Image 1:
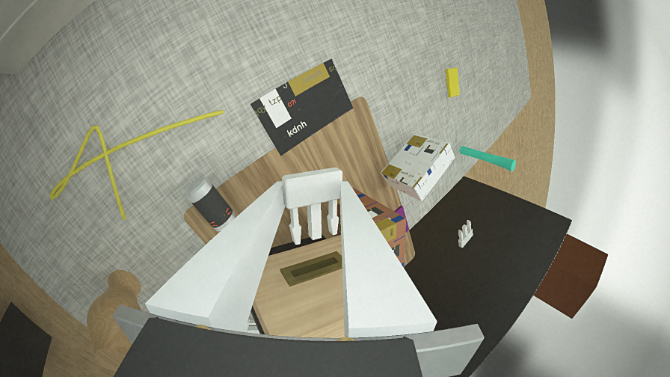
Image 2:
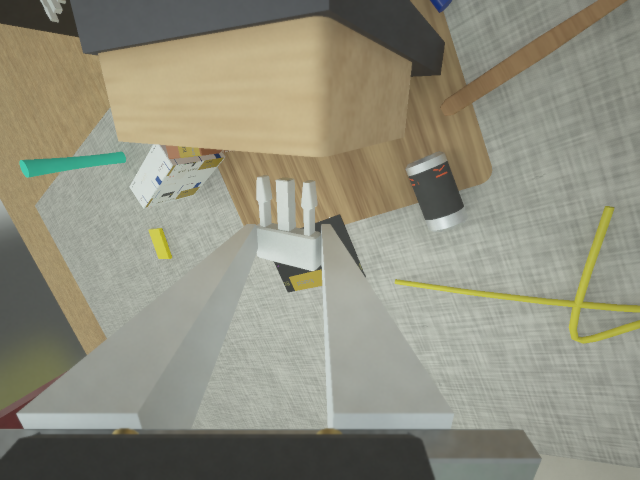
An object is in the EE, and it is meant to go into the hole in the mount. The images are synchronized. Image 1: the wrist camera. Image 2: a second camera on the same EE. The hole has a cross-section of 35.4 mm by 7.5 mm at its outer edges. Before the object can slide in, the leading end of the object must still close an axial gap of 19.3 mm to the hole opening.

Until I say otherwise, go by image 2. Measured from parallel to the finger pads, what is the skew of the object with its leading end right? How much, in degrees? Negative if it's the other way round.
0
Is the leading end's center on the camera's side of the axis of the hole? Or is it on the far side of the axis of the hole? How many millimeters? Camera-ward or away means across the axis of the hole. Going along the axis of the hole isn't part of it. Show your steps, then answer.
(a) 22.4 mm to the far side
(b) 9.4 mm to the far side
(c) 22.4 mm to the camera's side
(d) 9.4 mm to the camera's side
Image 2: leading end at (285, 178), hole at (282, 141)
Image 1: leading end at (315, 236), hole at (315, 266)
Let g be the gap along the axis, d the offset away from image 2's camera, and s the offset to the right in image 2
s ≈ 0.7 mm
In image 2 it looks 18.5 mm out along the axis: 1.0 g - 0.08 d = 18.5
In image 1 it looks 20.9 mm out along the axis: 0.78 g + 0.62 d + 0.12 s = 20.9
Solving: g = 19.2 mm, d = 9.4 mm
Answer: b
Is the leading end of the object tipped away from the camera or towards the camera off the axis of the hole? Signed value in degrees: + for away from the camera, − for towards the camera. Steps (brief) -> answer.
Leading end at (285, 178)
30 mm back along its center line: (287, 233)
If it were straight, that would be at (287, 233)
The difference has a component of 0.0 px towards the camera
At about 0.68 px/mm, that's 0.0 / 0.68 = 0.0 mm
Its back end leans asin(0.0 / 30) = 0° that way
Answer: 0
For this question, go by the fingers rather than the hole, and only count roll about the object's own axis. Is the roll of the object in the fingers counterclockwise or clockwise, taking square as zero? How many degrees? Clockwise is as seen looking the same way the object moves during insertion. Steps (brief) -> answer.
Across its leading end, its midline runs from (260, 176) to (312, 181)
Square in the fingers, that would run from (254, 178) to (315, 178)
So it's rolled about 27° counterclockwise
Answer: Counterclockwise, 27°
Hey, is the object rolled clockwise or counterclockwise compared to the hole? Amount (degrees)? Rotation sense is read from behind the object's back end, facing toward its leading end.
Clockwise, 3°
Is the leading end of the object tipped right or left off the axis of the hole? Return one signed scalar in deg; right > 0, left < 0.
0
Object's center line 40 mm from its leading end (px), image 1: (313, 183)
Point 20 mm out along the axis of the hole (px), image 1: (313, 243)
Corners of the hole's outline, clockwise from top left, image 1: (289, 271), (334, 256), (339, 262), (294, 277)
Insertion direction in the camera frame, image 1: [0.00, 0.93, 0.37]
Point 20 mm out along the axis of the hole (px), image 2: (283, 184)
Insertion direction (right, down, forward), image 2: [0.00, -0.93, -0.37]
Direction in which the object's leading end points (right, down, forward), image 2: [0.00, -0.93, -0.37]
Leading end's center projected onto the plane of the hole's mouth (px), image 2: (283, 139)
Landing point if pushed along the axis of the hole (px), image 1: (316, 258)
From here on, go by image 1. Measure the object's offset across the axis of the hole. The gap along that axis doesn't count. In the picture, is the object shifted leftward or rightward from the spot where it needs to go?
It's shifted rightward.
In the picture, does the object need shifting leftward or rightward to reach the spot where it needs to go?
It needs shifting leftward.
